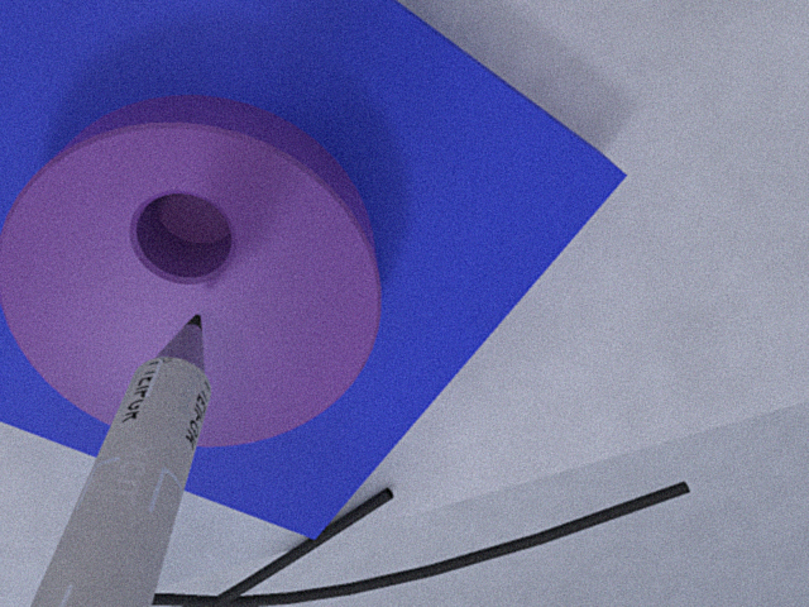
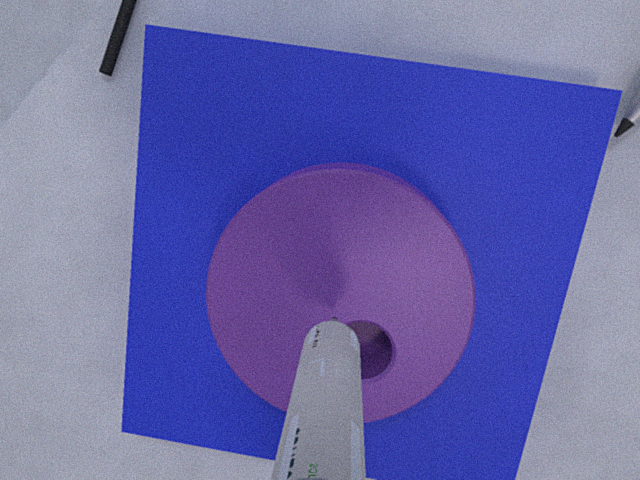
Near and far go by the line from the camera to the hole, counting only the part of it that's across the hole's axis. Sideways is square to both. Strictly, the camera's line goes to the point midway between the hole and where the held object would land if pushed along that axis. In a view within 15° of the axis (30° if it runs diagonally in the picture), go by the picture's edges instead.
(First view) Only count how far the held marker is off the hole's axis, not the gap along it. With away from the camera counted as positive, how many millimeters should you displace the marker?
-17.3 mm
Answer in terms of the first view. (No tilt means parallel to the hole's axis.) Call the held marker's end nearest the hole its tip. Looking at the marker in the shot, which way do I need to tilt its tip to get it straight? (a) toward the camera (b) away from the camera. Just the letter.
b
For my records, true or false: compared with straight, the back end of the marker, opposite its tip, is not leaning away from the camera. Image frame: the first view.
False
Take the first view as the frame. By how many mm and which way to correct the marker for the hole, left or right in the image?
10.3 mm left
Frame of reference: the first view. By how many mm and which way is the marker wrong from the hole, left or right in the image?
10.3 mm right
